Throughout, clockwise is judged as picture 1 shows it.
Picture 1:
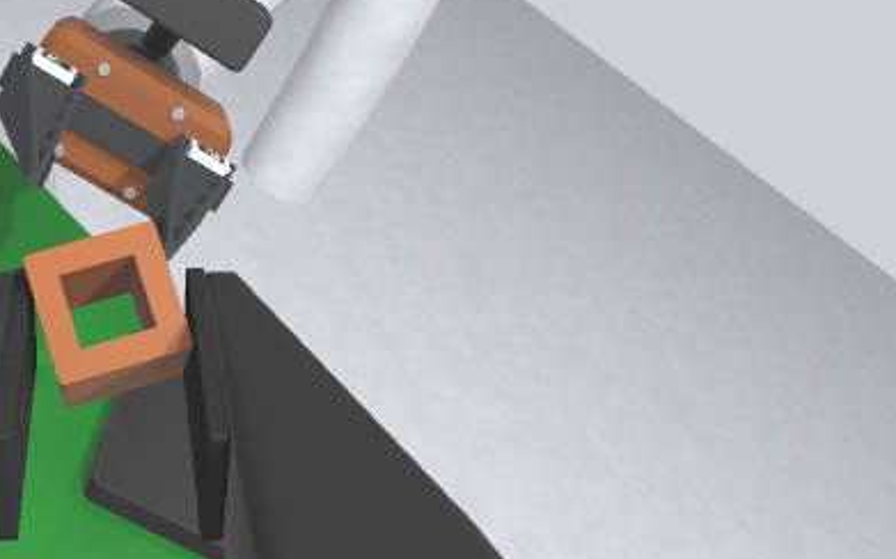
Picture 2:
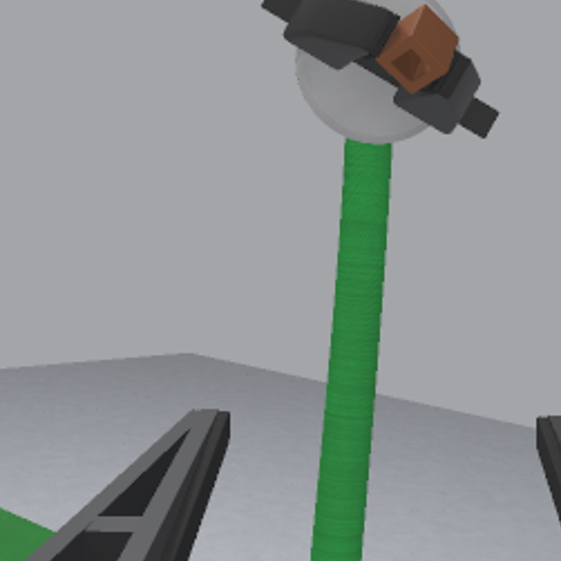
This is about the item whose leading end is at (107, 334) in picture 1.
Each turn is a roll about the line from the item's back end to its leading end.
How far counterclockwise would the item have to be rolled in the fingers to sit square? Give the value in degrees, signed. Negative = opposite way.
-16.7
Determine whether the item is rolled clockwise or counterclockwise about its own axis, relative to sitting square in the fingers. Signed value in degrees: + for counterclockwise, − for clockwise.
16.7
